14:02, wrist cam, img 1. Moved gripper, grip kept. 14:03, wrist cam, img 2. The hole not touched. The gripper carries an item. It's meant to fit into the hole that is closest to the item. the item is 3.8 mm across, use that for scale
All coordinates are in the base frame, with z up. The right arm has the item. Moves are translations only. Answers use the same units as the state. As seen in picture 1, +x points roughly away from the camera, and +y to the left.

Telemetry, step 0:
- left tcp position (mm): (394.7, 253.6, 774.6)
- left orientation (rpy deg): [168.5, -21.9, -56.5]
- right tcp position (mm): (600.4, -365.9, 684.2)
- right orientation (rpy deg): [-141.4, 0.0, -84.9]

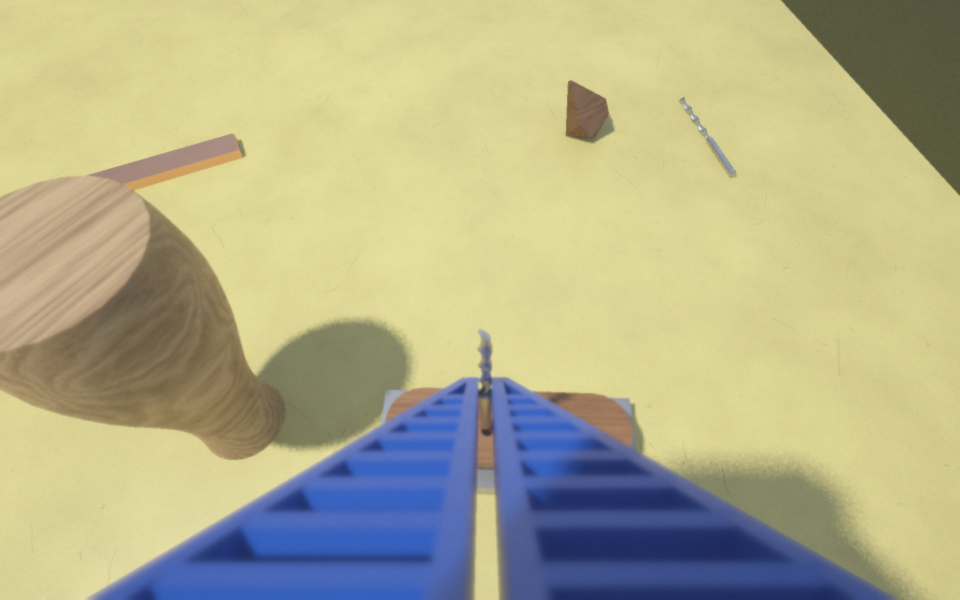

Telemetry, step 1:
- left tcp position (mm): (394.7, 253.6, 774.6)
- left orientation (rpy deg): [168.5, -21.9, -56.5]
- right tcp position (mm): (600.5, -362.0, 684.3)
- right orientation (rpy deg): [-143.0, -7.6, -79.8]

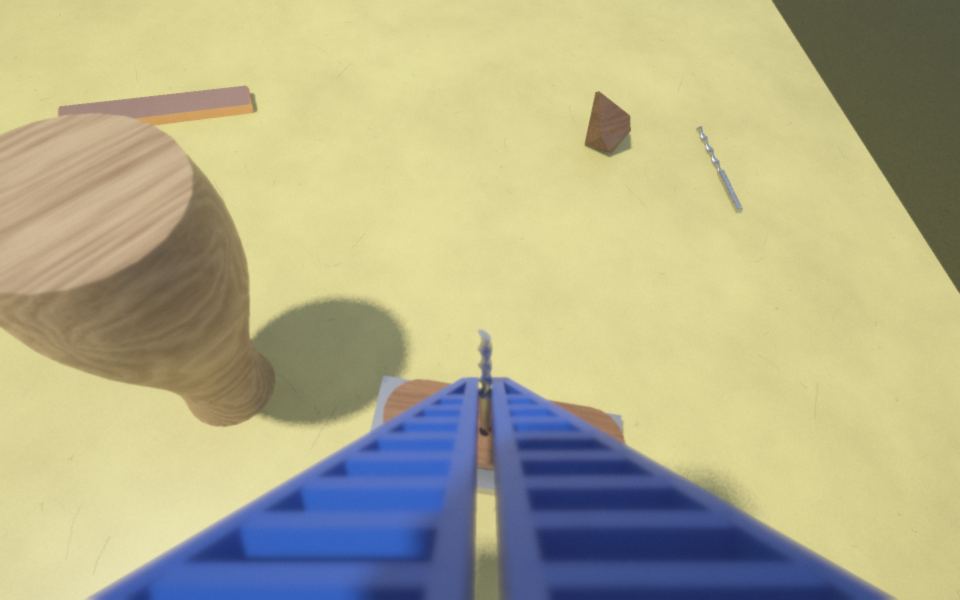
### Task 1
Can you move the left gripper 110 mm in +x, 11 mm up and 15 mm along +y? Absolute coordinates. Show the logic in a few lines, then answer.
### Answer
Now at (394.7, 253.6, 774.6)
Move by (110.0, 15.0, 11.0)
x: 394.7 + 110.0 = 504.7
y: 253.6 + 15.0 = 268.6
z: 774.6 + 11.0 = 785.6
Answer: (504.7, 268.6, 785.6)
